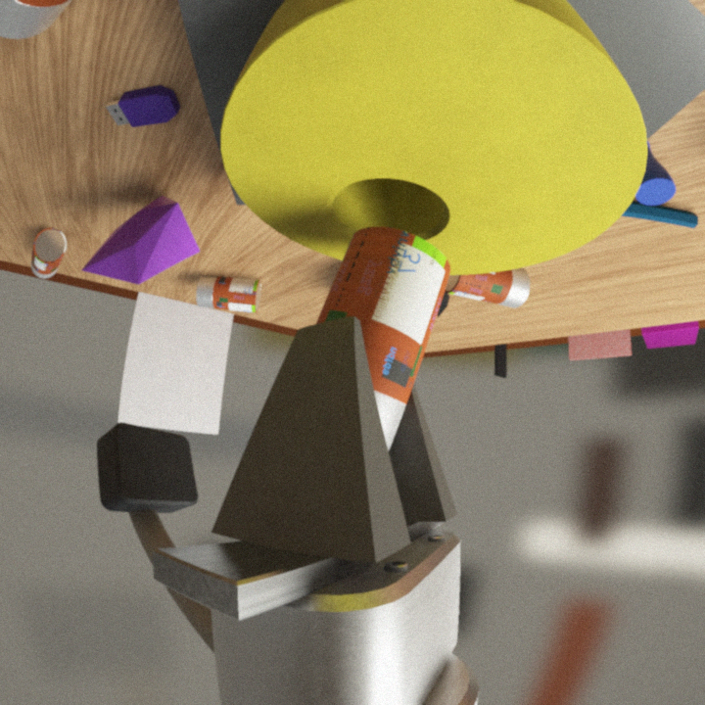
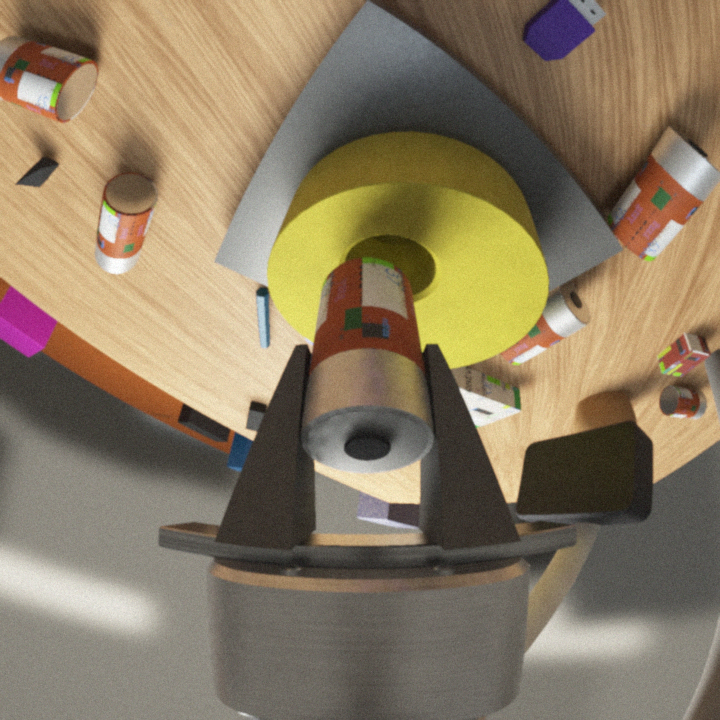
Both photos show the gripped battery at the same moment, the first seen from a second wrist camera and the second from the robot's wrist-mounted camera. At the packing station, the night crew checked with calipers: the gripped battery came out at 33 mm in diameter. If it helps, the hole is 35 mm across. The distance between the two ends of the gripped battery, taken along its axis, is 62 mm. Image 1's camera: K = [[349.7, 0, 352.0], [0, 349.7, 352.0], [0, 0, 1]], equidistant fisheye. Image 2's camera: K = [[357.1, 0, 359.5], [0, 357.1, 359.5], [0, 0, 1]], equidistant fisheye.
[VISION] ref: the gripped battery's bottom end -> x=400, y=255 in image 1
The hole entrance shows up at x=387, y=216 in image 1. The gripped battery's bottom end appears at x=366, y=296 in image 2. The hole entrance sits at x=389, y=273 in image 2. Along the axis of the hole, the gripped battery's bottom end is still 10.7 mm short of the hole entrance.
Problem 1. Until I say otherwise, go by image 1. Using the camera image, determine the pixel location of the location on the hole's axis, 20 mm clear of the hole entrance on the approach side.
x=384, y=273

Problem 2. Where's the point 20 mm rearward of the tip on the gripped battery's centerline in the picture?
x=380, y=312

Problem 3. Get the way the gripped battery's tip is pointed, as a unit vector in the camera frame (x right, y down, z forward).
[0.35, -0.92, 0.14]

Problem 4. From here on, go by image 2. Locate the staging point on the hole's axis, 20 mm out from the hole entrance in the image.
x=385, y=315

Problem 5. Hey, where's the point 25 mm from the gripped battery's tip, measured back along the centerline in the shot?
x=366, y=344

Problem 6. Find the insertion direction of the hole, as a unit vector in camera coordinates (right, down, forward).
[0.12, -0.87, 0.48]

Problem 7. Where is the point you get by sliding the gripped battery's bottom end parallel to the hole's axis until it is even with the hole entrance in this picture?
x=369, y=274

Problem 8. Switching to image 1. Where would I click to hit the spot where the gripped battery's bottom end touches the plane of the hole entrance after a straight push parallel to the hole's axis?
x=402, y=227

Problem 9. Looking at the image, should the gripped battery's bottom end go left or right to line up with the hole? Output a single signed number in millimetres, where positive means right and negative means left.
-4.8

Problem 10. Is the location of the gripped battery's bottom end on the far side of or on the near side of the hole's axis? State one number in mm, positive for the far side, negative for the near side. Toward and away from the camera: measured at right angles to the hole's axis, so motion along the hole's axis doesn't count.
6.3

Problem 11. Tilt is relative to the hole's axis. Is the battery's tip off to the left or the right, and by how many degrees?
The right, 16°
